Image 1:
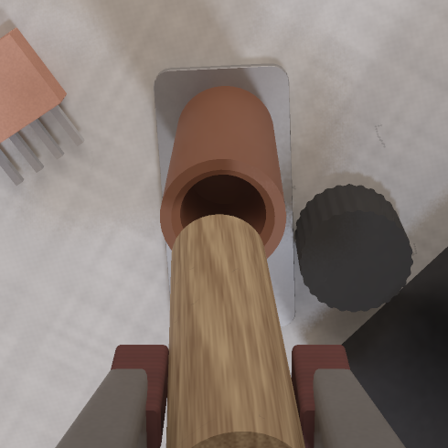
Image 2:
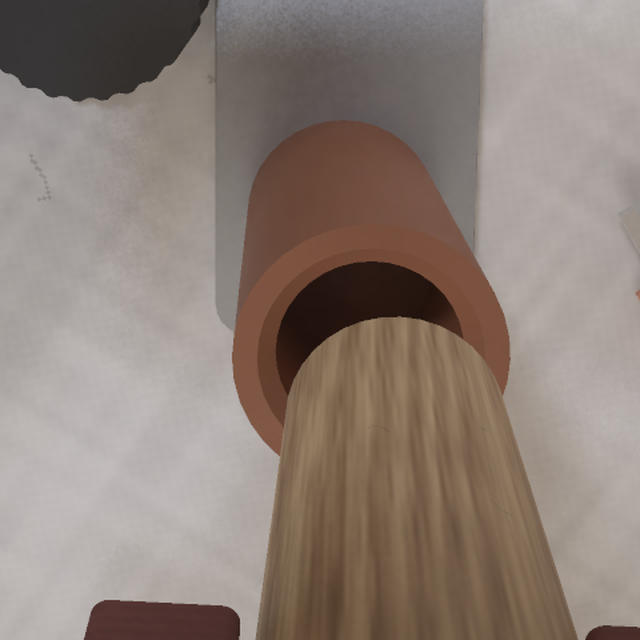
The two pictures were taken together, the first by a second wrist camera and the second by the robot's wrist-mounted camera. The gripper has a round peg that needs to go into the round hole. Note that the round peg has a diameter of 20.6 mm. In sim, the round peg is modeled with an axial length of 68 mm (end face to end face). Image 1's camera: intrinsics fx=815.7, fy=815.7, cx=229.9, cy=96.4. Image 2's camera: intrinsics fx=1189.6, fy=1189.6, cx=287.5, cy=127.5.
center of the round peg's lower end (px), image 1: (218, 257)
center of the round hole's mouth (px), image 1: (223, 218)
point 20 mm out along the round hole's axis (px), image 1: (221, 257)
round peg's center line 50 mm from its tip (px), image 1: (231, 407)
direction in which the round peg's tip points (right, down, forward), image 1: [-0.06, -0.29, 0.96]
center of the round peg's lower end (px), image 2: (394, 421)
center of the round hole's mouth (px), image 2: (371, 358)
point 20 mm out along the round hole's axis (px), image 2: (387, 439)
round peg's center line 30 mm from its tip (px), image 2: (410, 602)
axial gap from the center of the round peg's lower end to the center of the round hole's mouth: 18.0 mm
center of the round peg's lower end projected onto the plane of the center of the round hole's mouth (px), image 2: (379, 351)
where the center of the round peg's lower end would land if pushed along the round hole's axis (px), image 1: (219, 221)
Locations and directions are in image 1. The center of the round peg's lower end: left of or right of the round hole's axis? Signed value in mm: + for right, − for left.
-0.8
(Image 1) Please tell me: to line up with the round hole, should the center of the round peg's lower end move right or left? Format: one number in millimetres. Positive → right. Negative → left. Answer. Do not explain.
0.8
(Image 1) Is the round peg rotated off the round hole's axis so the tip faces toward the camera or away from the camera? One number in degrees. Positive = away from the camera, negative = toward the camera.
-0.2
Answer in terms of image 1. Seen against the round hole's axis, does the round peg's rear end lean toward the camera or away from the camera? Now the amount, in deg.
away, 0.2°
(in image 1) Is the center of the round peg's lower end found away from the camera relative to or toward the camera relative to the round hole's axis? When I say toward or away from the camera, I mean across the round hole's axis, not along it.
away
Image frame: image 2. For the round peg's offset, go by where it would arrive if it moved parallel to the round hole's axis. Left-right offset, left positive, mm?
-1.0 mm
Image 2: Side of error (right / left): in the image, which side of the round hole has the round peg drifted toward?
Right
